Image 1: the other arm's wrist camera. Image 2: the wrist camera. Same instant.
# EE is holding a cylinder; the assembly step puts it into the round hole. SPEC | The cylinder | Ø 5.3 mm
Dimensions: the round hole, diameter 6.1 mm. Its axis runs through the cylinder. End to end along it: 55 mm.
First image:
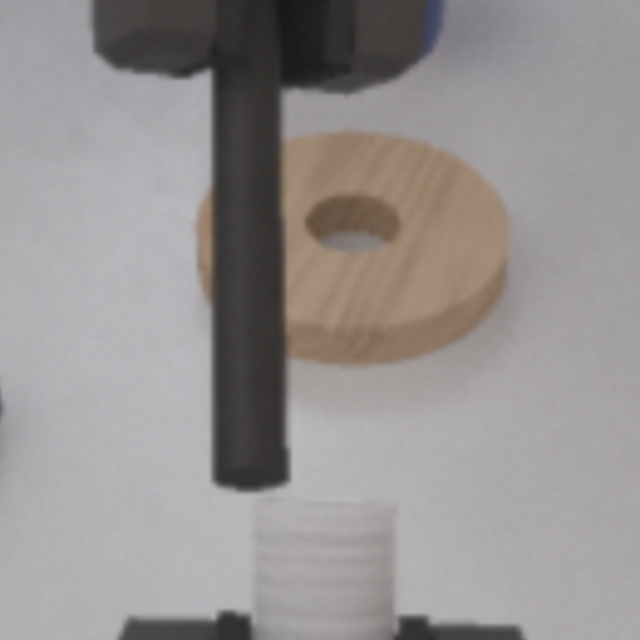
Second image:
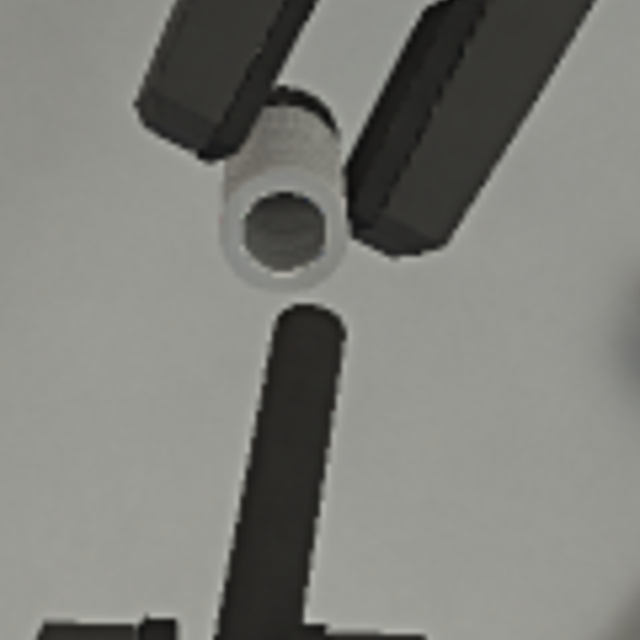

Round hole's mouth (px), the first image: [326, 501]
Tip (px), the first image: [251, 480]
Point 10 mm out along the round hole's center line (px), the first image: [329, 347]
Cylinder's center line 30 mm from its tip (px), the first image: [246, 97]
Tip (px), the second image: [309, 331]
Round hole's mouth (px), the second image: [283, 233]
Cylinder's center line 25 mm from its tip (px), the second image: [264, 593]
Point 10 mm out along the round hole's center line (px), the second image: [284, 283]
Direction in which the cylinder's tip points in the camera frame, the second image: [0.13, -0.72, 0.68]
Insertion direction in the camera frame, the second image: [0.00, -0.46, 0.89]
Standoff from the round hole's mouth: 0.1 cm
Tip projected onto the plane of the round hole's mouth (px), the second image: [309, 325]
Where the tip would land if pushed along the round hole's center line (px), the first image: [250, 495]
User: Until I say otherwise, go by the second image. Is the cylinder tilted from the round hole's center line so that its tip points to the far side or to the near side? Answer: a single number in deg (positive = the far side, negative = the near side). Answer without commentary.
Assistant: -19
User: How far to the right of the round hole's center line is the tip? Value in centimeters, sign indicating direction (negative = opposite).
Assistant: 0.2
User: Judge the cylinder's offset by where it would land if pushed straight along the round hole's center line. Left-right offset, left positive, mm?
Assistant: -2 mm
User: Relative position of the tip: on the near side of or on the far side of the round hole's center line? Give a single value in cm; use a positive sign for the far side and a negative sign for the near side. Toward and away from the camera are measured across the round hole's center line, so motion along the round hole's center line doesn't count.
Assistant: 0.7
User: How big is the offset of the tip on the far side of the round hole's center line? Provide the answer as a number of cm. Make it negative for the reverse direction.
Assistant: 0.7
